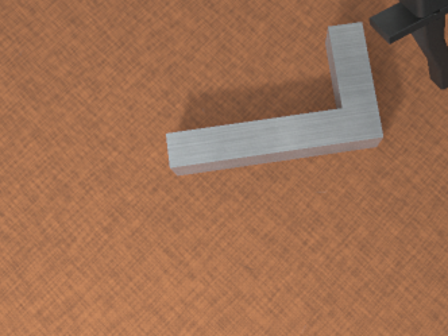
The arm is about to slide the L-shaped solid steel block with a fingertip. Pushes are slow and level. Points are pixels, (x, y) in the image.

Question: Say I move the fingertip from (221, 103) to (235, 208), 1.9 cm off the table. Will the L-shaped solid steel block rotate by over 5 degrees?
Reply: Yes.
